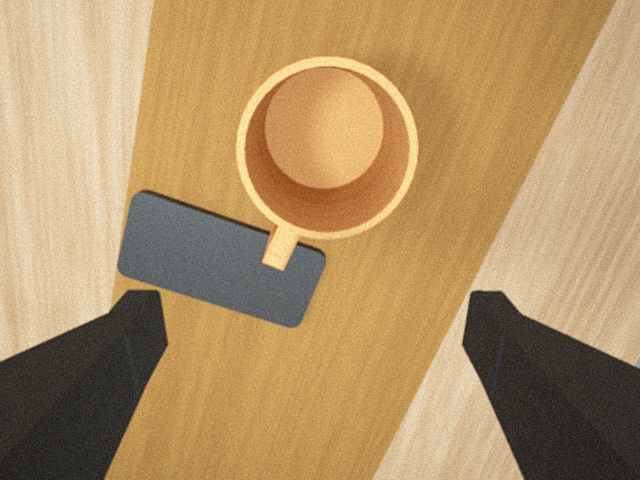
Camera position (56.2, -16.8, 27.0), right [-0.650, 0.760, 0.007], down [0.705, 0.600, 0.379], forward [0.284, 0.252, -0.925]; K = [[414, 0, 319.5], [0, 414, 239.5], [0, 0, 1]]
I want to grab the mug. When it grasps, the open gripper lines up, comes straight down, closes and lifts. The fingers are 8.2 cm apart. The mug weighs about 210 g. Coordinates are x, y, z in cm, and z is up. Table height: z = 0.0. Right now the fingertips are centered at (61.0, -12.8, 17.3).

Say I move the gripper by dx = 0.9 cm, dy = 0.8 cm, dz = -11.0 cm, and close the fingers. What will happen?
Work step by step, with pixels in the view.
Open fingertips: (239, 223) and (394, 223)
Their height above the table: 6.4 cm
Way in: clear.
The fingers overlap it by 2.0 cm from their tips.
Width at the pads: 5.4 cm
Once gripped, the pads press on it head-on.
Weight: about 210 g
Center of mass: (320, 148), 3.2 cm horizontally from the middle of where it's gripped
The pads can hold that.
Answer: It's held firmly, and lifts cleanly.

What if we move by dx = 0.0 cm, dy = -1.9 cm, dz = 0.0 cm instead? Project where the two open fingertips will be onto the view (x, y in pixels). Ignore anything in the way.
(102, 277) and (415, 278)

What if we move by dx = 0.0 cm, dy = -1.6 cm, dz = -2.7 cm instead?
(149, 244) and (403, 245)

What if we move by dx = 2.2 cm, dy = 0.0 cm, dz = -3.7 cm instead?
(167, 300) and (387, 301)

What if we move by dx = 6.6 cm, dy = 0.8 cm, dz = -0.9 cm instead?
(88, 440) and (327, 440)
